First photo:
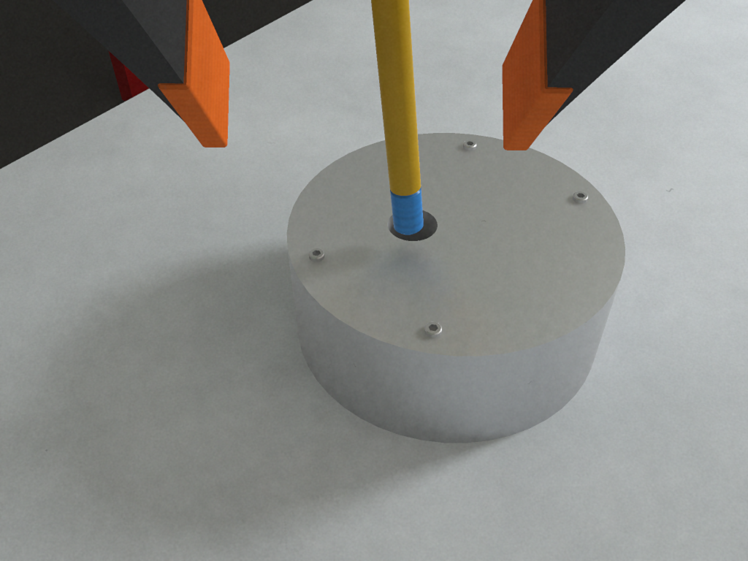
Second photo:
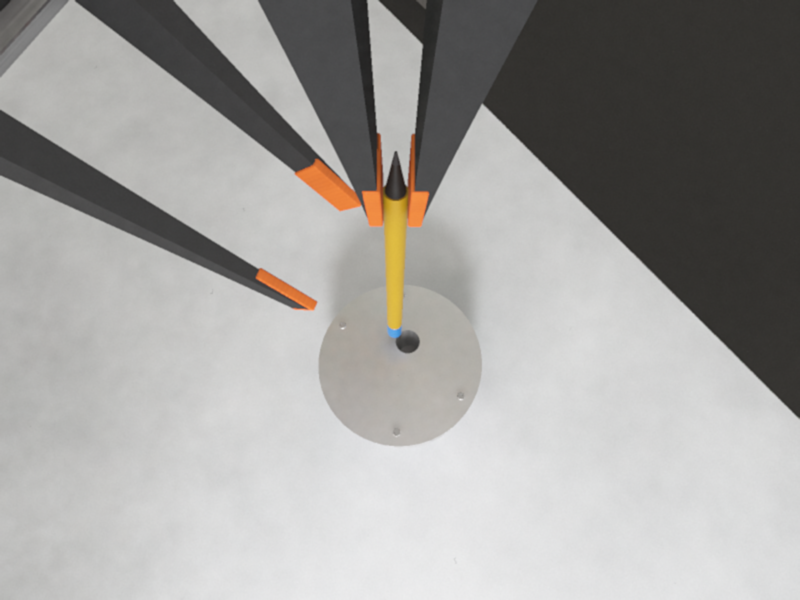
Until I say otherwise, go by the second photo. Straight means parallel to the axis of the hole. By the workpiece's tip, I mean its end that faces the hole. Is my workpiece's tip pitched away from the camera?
No.
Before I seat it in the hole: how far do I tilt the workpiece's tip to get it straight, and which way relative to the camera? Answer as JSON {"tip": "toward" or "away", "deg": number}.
{"tip": "away", "deg": 4}
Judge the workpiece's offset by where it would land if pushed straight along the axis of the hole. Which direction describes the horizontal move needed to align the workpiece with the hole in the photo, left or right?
Right
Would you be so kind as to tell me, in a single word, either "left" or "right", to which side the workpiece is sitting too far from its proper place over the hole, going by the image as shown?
left
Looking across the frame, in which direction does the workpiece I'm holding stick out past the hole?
To the left.
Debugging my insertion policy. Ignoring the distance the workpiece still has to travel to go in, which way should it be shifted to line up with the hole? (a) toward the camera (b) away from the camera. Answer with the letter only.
a
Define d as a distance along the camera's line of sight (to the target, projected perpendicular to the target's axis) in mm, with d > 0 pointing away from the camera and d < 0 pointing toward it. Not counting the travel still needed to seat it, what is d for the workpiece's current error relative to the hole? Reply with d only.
6
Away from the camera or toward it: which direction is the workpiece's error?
Away from the camera.
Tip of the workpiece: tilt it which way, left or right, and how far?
4° to the right
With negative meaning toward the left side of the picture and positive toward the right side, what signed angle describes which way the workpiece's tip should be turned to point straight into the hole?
+4°
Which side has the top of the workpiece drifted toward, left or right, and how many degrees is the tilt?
Right, 4°
